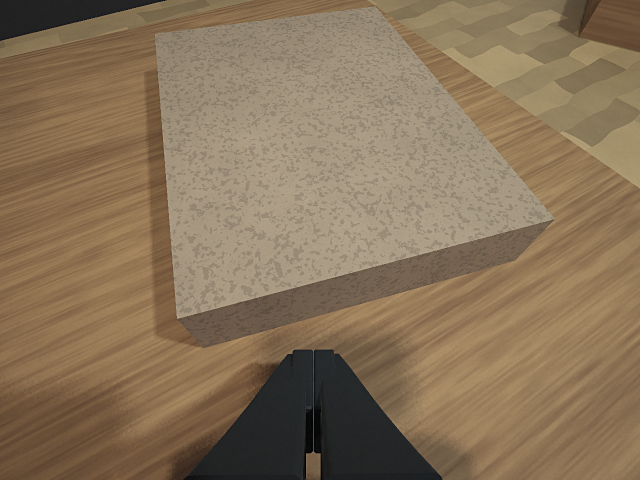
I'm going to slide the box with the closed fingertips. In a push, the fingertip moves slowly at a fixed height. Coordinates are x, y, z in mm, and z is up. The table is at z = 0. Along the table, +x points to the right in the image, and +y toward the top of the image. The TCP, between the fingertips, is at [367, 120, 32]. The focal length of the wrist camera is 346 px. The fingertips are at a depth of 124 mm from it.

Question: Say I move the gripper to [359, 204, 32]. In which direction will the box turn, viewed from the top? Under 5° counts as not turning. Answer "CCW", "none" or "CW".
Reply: none
